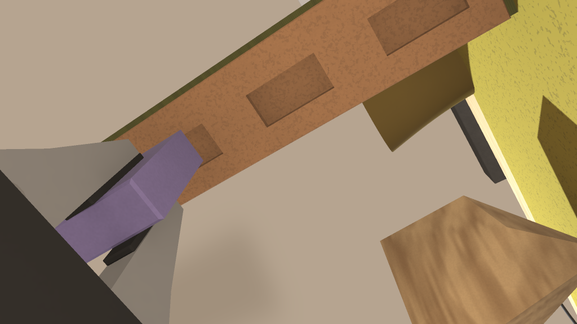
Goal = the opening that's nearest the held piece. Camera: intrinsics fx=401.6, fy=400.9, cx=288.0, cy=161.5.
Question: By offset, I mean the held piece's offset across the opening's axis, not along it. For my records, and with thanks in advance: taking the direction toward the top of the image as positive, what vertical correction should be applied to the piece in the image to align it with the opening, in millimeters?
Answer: -2 mm

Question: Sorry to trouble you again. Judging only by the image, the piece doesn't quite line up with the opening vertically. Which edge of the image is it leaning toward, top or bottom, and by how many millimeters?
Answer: Top, 2 mm

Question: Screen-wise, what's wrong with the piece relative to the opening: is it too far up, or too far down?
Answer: It's too far up on the screen.

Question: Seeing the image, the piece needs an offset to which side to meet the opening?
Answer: The right

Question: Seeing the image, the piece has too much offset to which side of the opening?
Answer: The left

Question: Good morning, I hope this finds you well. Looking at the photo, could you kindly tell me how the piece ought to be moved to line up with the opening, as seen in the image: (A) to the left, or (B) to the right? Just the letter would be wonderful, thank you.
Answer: B

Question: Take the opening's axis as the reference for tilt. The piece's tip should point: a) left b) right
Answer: b

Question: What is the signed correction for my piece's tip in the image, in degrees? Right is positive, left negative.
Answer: 4°
